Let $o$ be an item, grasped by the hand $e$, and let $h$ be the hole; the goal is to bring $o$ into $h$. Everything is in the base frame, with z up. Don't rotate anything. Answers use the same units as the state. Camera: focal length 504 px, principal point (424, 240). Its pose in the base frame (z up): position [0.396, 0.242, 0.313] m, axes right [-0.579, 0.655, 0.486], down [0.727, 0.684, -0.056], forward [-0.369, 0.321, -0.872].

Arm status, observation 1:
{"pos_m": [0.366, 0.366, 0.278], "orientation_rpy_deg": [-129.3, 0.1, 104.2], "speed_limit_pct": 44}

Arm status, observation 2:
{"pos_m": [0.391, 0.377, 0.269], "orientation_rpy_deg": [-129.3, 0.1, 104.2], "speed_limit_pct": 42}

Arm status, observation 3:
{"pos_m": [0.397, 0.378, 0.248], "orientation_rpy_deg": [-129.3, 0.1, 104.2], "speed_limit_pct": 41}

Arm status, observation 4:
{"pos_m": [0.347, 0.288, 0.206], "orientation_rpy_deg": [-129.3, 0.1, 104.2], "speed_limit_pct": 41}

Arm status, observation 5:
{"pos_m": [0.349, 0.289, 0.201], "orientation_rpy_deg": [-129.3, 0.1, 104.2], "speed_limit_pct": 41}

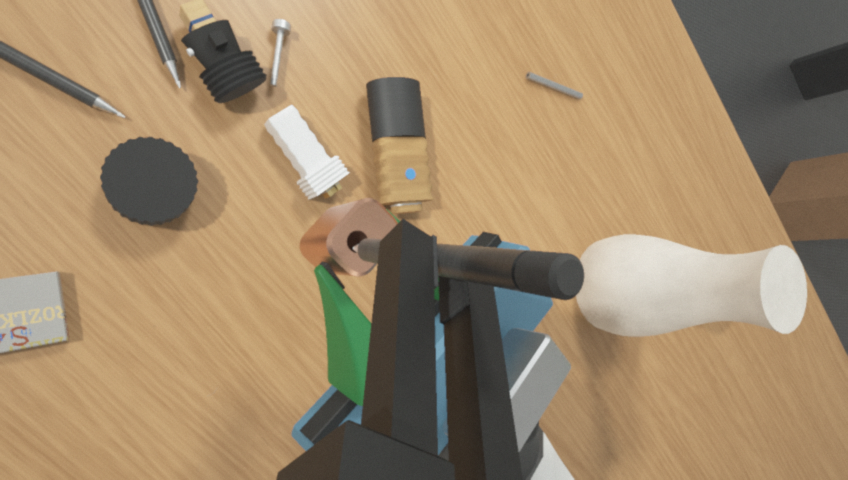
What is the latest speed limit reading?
41%
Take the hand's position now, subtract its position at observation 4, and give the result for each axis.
[0.002, 0.001, -0.005]
